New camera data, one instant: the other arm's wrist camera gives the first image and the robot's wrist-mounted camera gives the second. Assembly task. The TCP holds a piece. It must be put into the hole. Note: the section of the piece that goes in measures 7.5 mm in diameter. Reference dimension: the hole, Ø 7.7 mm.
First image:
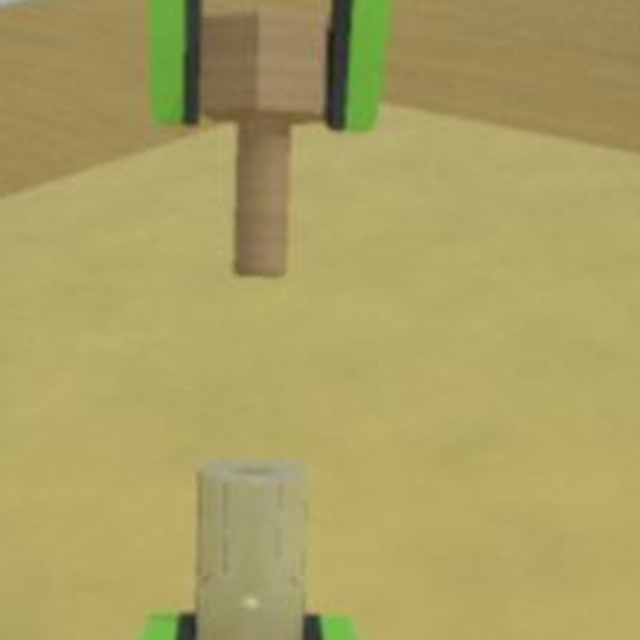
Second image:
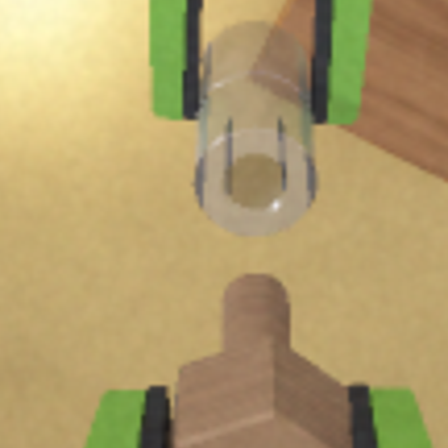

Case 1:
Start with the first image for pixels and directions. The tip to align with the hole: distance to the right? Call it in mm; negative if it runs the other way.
-0.1

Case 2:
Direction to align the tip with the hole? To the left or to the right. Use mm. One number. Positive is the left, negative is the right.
0.1

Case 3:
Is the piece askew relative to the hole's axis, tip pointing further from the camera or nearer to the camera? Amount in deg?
0°

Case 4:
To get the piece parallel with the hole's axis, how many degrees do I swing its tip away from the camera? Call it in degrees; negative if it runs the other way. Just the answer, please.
0
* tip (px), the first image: (259, 276)
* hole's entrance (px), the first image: (253, 468)
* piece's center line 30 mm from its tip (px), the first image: (265, 58)
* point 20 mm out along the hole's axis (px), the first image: (257, 327)
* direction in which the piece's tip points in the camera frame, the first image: [-0.03, 1.00, 0.07]
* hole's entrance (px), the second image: (255, 184)
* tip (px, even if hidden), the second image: (255, 299)
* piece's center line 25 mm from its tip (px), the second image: (256, 434)
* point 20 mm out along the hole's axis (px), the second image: (256, 266)
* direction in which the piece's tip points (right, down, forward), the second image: [0.00, -0.36, 0.93]
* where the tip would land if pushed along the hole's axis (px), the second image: (254, 184)
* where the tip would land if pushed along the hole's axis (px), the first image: (254, 468)
